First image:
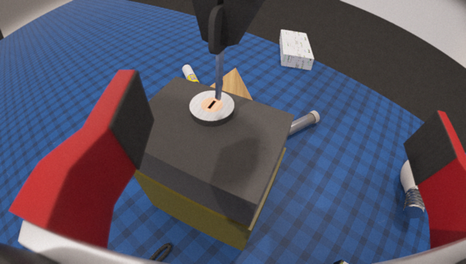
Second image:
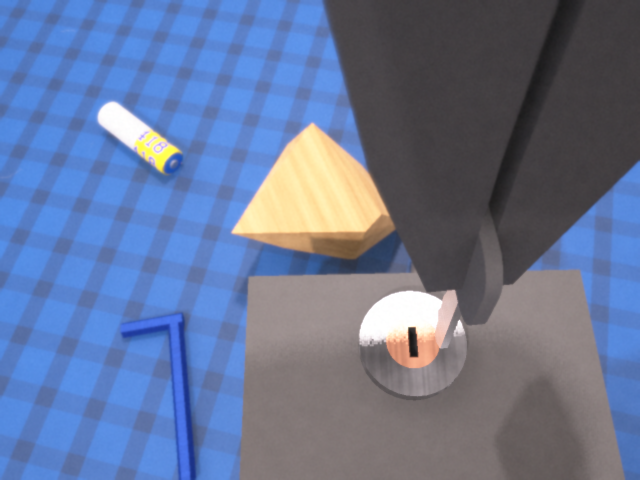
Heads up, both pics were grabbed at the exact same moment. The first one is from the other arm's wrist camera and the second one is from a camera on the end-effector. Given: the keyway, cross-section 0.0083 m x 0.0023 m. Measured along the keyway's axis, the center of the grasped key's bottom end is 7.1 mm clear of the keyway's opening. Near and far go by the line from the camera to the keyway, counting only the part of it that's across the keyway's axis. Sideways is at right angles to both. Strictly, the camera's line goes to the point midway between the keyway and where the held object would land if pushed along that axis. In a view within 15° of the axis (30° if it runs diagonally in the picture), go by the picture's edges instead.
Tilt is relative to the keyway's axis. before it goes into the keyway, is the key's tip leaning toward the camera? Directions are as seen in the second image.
yes
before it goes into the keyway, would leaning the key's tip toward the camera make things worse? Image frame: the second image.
yes
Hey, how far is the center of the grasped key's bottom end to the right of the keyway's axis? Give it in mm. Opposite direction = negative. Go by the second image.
+5.4
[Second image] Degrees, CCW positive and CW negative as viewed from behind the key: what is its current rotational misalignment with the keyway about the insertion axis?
5°
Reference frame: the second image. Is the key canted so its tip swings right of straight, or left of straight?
Right
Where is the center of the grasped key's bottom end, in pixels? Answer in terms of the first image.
x=219, y=99
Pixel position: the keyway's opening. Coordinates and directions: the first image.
x=211, y=104
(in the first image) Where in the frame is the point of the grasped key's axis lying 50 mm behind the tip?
x=222, y=15
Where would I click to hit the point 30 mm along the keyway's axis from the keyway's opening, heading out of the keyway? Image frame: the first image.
x=210, y=63
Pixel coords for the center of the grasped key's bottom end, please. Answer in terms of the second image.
x=439, y=337
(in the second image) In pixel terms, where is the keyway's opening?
x=412, y=341
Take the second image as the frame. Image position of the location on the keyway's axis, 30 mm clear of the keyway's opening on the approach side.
x=428, y=303
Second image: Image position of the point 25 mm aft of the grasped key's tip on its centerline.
x=454, y=294
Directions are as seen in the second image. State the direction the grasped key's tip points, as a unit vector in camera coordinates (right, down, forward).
[0.04, 0.51, 0.86]
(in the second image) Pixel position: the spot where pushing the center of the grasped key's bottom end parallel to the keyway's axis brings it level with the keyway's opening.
x=434, y=345
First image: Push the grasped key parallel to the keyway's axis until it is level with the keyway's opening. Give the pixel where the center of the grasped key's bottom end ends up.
x=219, y=108
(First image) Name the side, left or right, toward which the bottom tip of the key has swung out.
left
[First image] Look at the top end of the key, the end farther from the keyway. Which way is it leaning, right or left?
Right
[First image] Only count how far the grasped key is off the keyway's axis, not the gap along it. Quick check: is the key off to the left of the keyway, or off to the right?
It's off to the right.
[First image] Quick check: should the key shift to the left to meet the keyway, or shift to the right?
It should shift to the left.
